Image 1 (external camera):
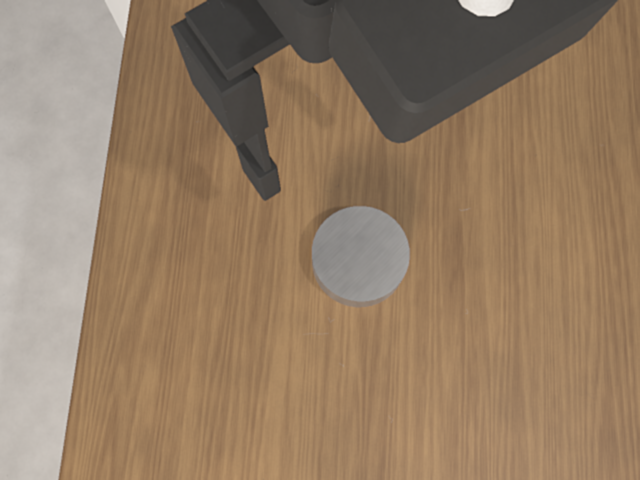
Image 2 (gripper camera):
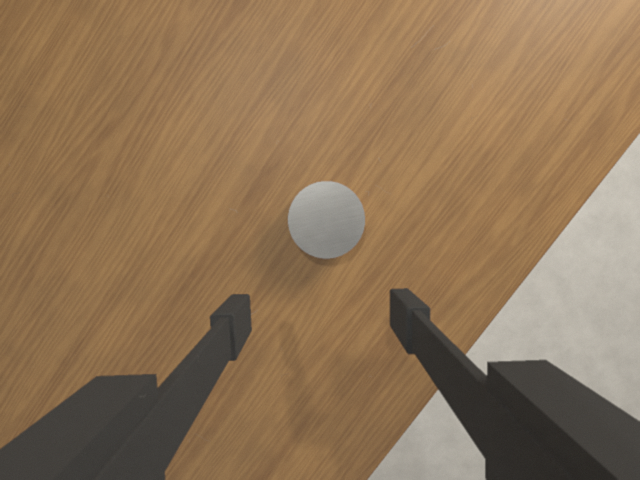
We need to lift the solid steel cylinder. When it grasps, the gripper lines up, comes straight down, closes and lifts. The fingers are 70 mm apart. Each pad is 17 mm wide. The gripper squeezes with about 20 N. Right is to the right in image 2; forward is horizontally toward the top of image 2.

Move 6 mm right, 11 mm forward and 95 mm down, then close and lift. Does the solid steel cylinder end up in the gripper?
No

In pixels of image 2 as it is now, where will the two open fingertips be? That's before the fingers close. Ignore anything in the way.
(283, 261) and (370, 258)

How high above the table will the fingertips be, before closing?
5 mm
